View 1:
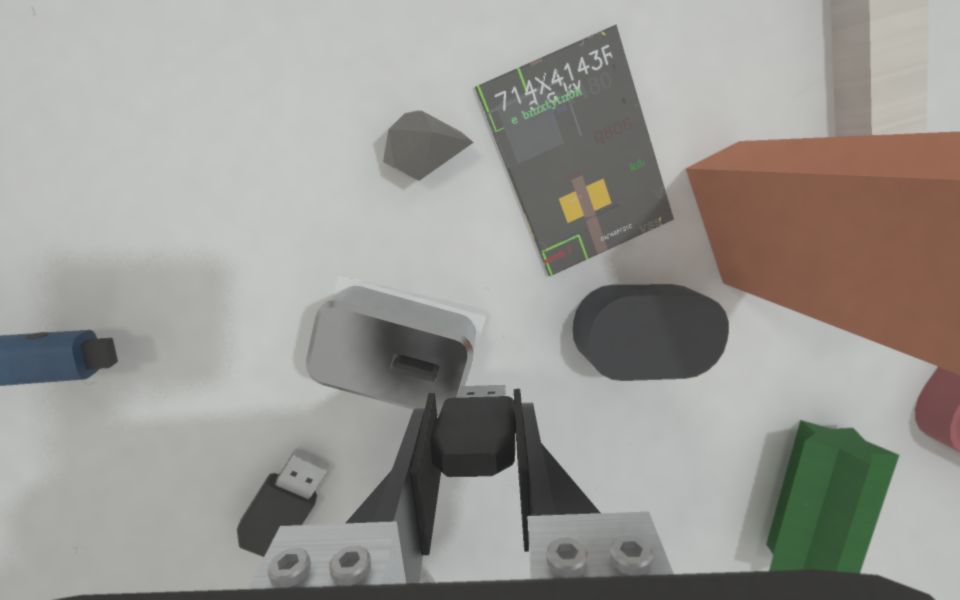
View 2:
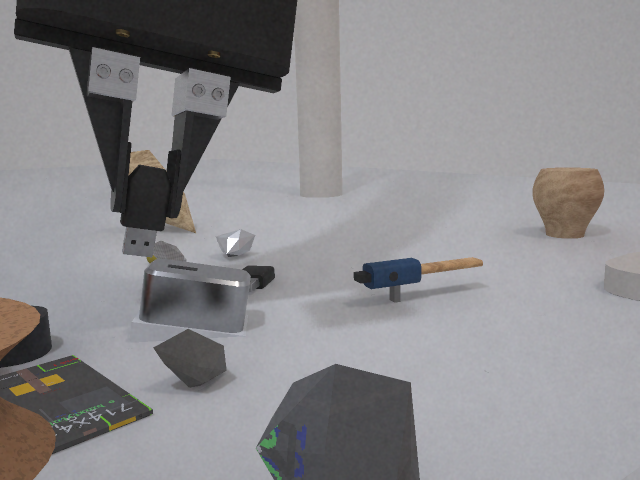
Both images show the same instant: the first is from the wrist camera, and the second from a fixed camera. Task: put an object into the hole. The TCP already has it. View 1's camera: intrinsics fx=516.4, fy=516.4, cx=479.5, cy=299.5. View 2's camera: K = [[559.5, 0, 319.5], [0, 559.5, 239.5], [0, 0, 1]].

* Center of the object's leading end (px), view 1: (483, 393)
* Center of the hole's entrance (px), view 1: (414, 367)
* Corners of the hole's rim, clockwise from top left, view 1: (393, 352), (439, 365), (435, 382), (389, 370)
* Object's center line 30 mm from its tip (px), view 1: (472, 447)
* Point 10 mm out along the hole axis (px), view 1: (408, 381)
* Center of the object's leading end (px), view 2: (137, 254)
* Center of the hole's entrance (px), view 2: (182, 267)
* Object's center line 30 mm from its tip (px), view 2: (149, 184)
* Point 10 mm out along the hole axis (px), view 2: (185, 244)
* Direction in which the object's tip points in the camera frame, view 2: [-0.22, 0.96, 0.17]
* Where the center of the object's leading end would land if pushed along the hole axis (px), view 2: (136, 261)
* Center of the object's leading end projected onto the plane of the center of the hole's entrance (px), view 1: (483, 389)
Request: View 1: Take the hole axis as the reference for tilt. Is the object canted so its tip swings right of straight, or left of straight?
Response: Right
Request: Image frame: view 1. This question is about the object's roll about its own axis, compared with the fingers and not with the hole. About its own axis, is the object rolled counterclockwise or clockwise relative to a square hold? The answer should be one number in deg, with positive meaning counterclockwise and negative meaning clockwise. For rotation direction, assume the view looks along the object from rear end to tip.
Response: 0
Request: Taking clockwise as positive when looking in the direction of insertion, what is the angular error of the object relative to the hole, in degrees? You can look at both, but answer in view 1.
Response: -20°
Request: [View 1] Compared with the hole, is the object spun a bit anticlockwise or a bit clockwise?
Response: anticlockwise
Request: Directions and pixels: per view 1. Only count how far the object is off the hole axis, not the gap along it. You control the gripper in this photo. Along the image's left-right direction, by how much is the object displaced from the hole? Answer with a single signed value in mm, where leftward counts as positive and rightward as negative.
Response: -19 mm
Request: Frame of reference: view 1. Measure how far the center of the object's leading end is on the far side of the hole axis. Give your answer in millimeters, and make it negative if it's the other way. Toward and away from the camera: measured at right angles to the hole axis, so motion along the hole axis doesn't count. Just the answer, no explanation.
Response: 2
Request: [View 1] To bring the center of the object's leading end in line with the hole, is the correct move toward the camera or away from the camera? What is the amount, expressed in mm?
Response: Toward, 2 mm
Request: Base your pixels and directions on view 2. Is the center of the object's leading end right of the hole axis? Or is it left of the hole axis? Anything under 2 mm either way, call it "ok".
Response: Left
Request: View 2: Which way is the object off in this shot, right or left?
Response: It's off to the left.
